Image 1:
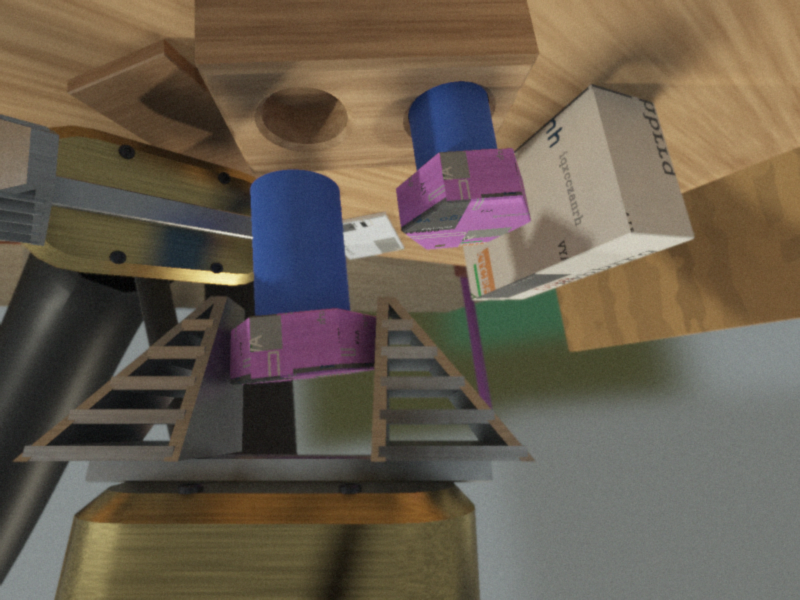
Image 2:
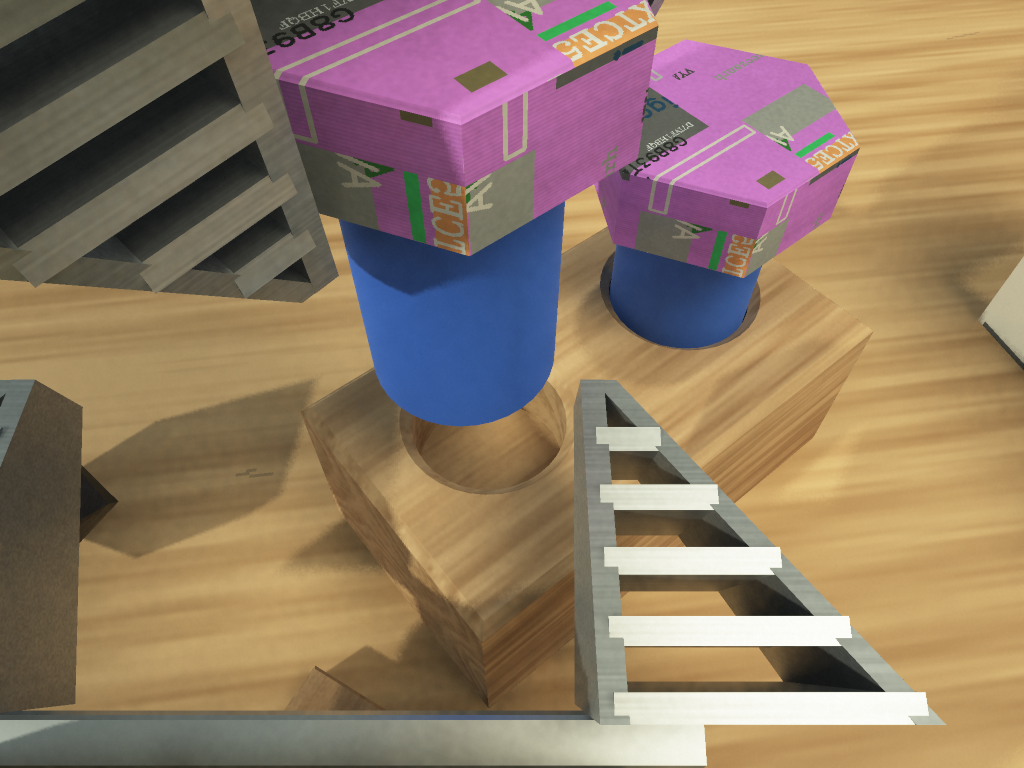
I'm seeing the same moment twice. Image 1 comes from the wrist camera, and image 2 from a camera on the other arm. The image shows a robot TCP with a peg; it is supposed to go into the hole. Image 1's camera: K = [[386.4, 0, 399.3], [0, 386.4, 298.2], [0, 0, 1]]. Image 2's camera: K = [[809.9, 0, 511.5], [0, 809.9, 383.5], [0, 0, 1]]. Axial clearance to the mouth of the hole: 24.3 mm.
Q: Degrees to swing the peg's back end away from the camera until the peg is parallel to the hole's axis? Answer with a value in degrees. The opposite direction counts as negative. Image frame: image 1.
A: -1

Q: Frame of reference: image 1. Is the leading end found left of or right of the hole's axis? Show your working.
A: Leading end at (296, 192), hole at (306, 123)
Gap along the axis ≈ 24.3 mm
Pushed straight in, it lands at (291, 126)
Its miss has a component of 14.6 px left
Scale that way ≈ 3.08 px/mm
Offset = 14.6 / 3.08 = 4.7 mm
So: Left

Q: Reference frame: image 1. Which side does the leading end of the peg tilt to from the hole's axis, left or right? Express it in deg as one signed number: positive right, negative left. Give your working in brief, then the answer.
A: Leading end at (296, 192)
50 mm back along its center line: (306, 347)
If it were straight, that would be at (307, 347)
The difference has a component of 1.2 px left
At about 3.49 px/mm, that's 1.2 / 3.49 = 0.3 mm
Its back end leans asin(0.3 / 50) = 0° that way
So: 0

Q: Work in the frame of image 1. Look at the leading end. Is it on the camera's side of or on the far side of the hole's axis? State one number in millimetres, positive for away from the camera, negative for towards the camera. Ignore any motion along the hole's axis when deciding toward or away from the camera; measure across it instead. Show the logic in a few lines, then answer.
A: Image 1: leading end at (296, 192), hole at (306, 123)
Image 2: leading end at (464, 349), hole at (488, 414)
Let g be the gap along the axis, d the offset away from image 1's camera, and s the offset to the right in image 1
s ≈ -4.7 mm
In image 1 it looks 20.3 mm out along the axis: 0.8 g + 0.61 d + 0.01 s = 20.3
In image 2 it looks 10.2 mm out along the axis: 0.55 g - 0.73 d + 0.41 s = 10.2
Solving: g = 24.2 mm, d = 1.6 mm
So: +1.6
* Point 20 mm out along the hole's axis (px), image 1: (310, 177)
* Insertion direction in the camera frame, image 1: [-0.12, -0.97, 0.21]
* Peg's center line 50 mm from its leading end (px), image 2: (439, 53)
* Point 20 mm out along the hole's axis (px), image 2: (485, 346)
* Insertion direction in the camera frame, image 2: [0.00, 0.58, 0.81]
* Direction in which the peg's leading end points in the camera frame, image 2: [0.00, 0.57, 0.82]
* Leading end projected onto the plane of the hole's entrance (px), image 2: (471, 433)

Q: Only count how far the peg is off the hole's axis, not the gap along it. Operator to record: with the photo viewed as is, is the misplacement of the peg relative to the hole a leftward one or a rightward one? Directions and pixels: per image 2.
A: Leftward
